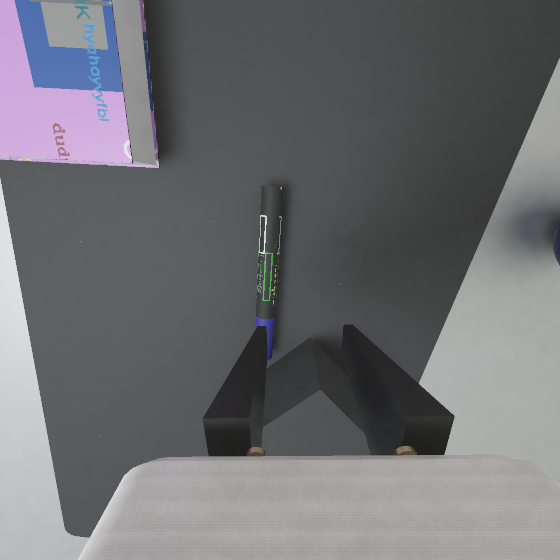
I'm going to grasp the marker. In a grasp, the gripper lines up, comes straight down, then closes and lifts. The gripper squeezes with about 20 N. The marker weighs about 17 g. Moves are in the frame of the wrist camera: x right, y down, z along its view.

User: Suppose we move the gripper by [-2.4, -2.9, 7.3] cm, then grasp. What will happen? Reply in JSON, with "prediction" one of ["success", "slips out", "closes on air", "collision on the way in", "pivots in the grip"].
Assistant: {"prediction": "success"}

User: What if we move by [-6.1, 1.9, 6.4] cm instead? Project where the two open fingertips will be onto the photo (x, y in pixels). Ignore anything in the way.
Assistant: [191, 344] and [241, 343]

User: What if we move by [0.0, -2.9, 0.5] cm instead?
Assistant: [267, 280] and [340, 279]

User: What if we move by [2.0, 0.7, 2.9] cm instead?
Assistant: [302, 340] and [364, 339]

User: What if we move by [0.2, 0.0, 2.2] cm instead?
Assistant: [272, 330] and [337, 329]

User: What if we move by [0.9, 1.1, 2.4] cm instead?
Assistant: [284, 347] and [348, 346]

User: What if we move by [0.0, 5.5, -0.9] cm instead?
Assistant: [266, 459] and [347, 458]

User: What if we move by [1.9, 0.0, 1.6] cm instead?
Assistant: [301, 332] and [368, 331]

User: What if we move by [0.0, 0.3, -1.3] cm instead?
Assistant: [265, 351] and [349, 350]
